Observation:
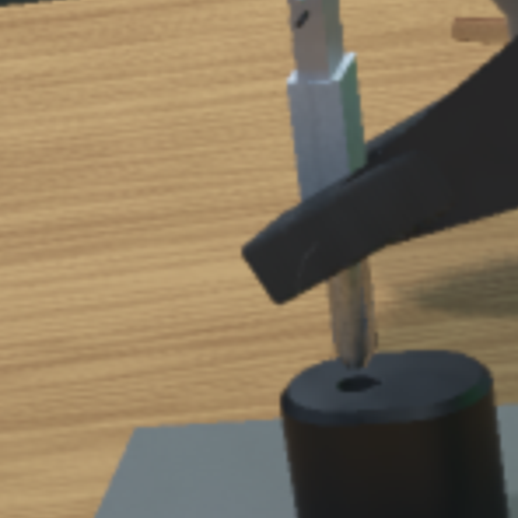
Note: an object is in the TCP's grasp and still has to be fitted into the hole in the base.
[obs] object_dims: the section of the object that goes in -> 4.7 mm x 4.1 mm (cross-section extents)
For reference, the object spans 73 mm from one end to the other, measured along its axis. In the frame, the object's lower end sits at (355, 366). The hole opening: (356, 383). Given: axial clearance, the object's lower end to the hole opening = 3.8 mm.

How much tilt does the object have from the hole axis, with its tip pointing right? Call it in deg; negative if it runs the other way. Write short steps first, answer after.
Tip at (355, 366)
30 mm back along its center line: (324, 98)
If it were straight, that would be at (317, 100)
The difference has a component of 7.4 px right
At about 9.78 px/mm, that's 7.4 / 9.78 = 0.8 mm
Its rear end leans asin(0.8 / 30) = 2° that way, so its tip points left
Answer: -2
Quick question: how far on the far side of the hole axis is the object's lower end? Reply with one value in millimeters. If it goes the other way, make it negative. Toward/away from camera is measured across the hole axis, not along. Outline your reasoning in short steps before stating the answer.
Tip at (355, 366), hole at (356, 383)
Gap along the axis ≈ 3.8 mm
Pushed straight in, it lands at (359, 398)
Its miss has a component of 14.7 px towards the camera
Scale that way ≈ 3.81 px/mm
Offset = 14.7 / 3.81 = 3.9 mm
Answer: -3.9
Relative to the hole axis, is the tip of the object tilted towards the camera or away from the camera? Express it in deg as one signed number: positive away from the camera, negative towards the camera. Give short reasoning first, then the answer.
Tip at (355, 366)
30 mm back along its center line: (324, 98)
If it were straight, that would be at (317, 100)
The difference has a component of 0.5 px away from the camera
At about 3.13 px/mm, that's 0.5 / 3.13 = 0.2 mm
Its rear end leans asin(0.2 / 30) = 0° that way
Answer: 0
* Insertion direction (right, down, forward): [0.12, 0.89, 0.44]
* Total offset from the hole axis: 3.9 mm
